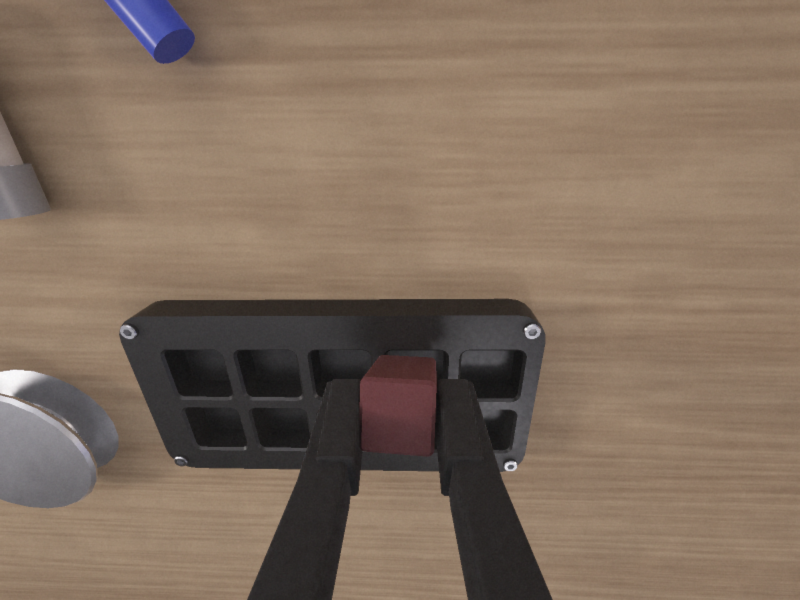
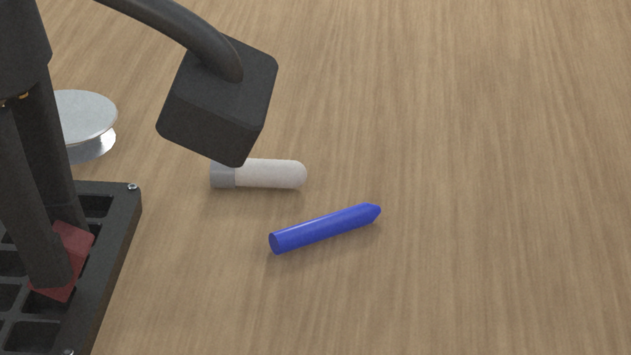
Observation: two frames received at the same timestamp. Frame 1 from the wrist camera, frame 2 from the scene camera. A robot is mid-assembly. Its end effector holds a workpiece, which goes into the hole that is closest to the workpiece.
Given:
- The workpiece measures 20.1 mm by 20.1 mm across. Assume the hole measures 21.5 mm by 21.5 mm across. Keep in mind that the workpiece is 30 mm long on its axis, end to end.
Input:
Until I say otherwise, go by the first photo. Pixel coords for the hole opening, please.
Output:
(415, 376)
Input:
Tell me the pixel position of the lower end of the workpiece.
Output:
(406, 384)
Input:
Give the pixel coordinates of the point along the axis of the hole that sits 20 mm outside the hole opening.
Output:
(416, 417)
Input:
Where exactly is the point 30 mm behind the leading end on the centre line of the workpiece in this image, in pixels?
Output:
(396, 417)
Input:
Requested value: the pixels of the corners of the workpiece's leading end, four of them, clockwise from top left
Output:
(381, 356), (433, 359), (431, 412), (379, 408)
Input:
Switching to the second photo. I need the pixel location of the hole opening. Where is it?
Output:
(48, 298)
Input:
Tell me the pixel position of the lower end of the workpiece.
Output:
(51, 285)
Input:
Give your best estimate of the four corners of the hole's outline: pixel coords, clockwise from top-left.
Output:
(32, 283), (76, 286), (64, 314), (19, 311)
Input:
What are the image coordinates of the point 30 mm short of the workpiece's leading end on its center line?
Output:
(70, 237)
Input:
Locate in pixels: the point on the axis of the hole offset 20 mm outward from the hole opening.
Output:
(43, 265)
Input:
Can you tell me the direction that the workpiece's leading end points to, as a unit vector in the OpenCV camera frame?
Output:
[-0.41, 0.79, 0.46]
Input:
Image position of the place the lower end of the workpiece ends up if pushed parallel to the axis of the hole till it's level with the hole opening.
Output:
(52, 294)
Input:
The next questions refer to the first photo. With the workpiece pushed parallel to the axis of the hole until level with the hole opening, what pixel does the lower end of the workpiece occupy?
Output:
(406, 373)
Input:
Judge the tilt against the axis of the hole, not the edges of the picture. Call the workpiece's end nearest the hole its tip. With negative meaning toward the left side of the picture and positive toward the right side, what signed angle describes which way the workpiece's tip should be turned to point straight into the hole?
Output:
-3.9°
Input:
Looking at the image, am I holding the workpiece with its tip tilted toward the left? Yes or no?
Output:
No
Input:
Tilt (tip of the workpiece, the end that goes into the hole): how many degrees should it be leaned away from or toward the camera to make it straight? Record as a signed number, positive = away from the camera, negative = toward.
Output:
-23.4°
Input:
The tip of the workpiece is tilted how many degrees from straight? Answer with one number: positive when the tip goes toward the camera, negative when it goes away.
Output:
-23.4°
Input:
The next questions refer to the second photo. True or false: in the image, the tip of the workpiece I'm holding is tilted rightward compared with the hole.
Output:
False
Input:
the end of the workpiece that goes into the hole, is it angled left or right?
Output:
left
